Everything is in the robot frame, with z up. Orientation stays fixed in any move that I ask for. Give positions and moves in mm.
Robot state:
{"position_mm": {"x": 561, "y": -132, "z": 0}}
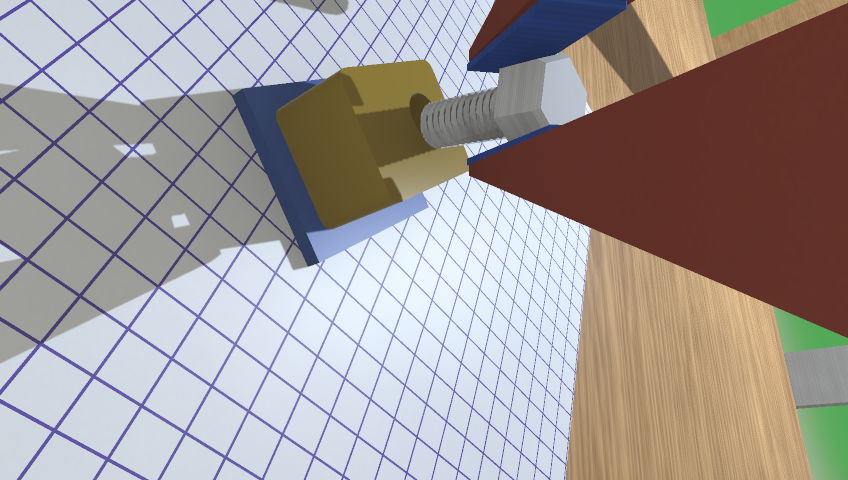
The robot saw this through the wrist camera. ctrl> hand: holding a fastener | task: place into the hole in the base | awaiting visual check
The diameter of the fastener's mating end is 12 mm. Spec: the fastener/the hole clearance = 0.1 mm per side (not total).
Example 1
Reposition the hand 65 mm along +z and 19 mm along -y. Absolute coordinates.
{"x": 561, "y": -151, "z": 65}
